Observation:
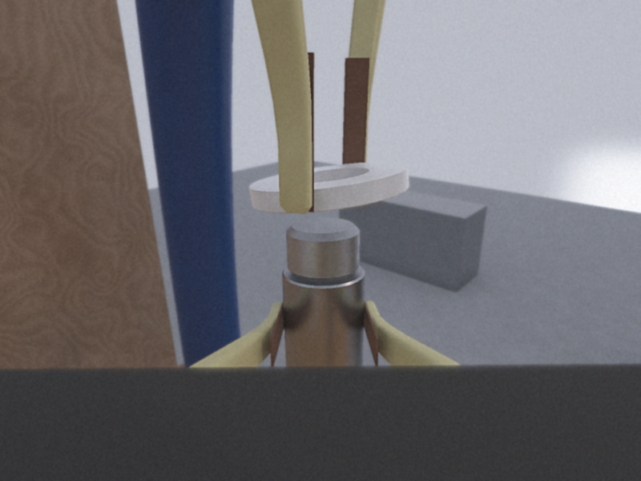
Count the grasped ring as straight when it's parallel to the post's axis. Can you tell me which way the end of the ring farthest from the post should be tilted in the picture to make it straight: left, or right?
Right

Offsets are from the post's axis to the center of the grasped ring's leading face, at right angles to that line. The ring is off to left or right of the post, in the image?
Right
